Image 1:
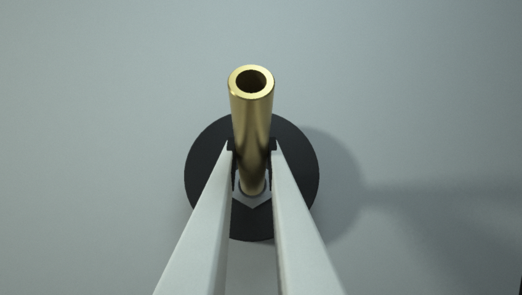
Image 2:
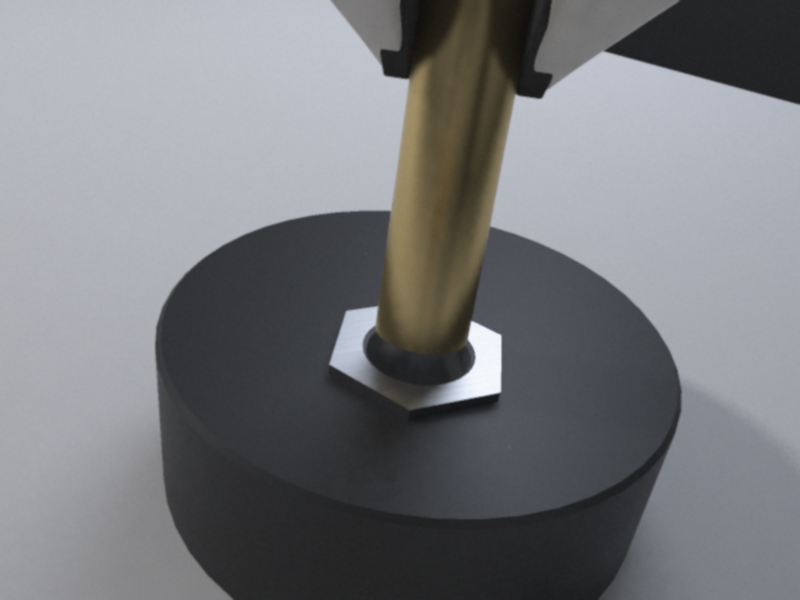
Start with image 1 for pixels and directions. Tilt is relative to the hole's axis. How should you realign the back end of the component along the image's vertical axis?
Tilt it down
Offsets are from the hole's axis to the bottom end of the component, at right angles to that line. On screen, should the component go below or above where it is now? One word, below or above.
above
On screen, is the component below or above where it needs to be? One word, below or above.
below
